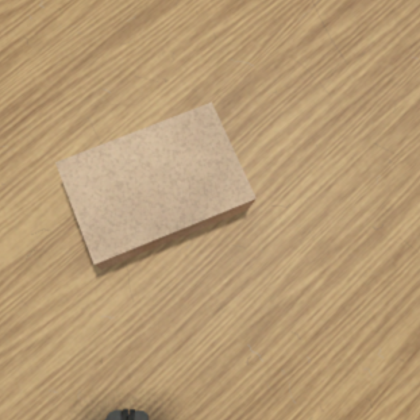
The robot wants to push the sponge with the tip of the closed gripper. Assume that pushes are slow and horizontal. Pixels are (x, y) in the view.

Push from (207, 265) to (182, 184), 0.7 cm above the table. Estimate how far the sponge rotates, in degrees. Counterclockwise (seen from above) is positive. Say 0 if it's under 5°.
21
